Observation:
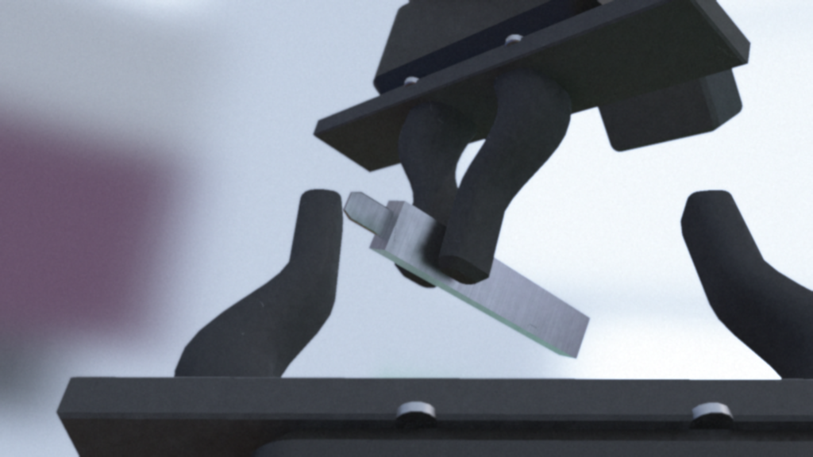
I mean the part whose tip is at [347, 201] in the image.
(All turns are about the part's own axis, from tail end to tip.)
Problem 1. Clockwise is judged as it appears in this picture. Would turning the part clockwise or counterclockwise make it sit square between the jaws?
counterclockwise

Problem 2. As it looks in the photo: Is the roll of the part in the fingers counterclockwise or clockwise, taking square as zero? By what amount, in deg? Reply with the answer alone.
10.0 degrees clockwise
